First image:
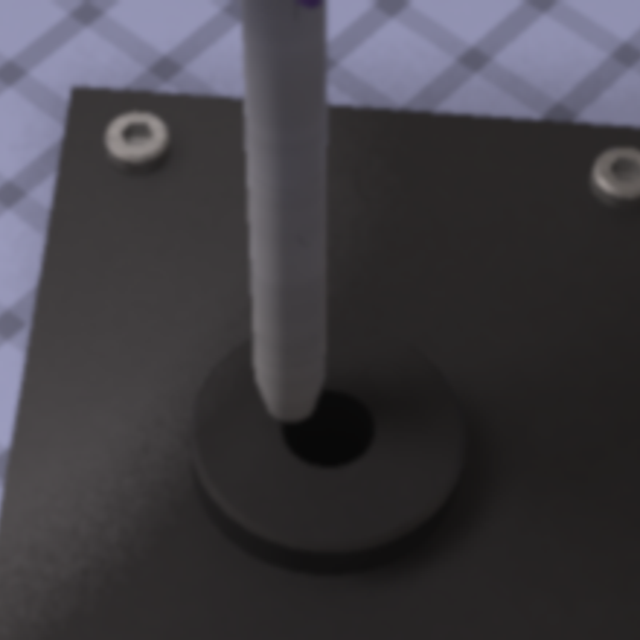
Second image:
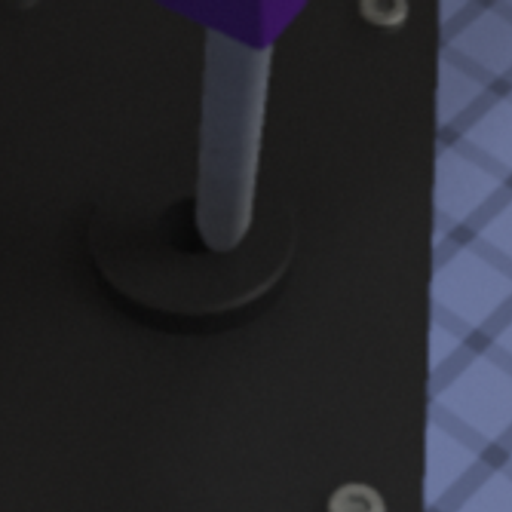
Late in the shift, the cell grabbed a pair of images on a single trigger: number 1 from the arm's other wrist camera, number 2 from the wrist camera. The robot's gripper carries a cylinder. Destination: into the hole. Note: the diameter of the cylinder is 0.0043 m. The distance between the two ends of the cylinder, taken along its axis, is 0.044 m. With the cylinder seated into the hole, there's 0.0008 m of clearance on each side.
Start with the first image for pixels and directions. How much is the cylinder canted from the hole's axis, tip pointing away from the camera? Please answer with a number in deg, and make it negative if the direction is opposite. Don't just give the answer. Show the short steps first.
If it were straight, the cylinder would be seen about 37° from end-on
It's seen about 48° from end-on
Its back end leans 48 - 37 = 11° farther from the camera, so its tip points closer to the camera
Final answer: -11
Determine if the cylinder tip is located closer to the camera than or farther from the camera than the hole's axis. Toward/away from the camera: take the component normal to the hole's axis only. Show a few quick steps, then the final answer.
The first image: tip at (290, 404), hole at (328, 428)
The second image: tip at (221, 236), hole at (192, 225)
Let g be the gap along the axis, d the offset away from the first image's camera, and s the offset to the right in the first image
s ≈ -2.5 mm
In the first image it looks 1.3 mm out along the axis: 0.6 g + 0.8 d + 0.02 s = 1.3
In the second image it looks -0.8 mm out along the axis: 0.68 g - 0.73 d + 0.06 s = -0.8
Solving: g = 0.5 mm, d = 1.3 mm
Final answer: farther
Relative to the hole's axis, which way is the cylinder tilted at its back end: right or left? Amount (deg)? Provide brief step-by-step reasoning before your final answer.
Tip at (290, 404)
20 mm back along its center line: (285, 113)
If it were straight, that would be at (301, 160)
The difference has a component of 19.6 px left
At about 19.1 px/mm, that's 19.6 / 19.1 = 1.0 mm
Its back end leans asin(1.0 / 20) = 3° that way, so its tip points right
Final answer: 3° left
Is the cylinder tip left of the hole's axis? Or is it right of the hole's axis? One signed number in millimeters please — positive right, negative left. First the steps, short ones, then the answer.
Tip at (290, 404), hole at (328, 428)
Gap along the axis ≈ 0.4 mm
Pushed straight in, it lands at (290, 408)
Its miss has a component of 38.8 px left
Scale that way ≈ 15.72 px/mm
Offset = 38.8 / 15.72 = 2.5 mm
Final answer: -2.5
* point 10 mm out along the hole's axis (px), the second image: (191, 129)
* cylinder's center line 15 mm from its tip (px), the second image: (232, 116)
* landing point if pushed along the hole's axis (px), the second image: (221, 239)
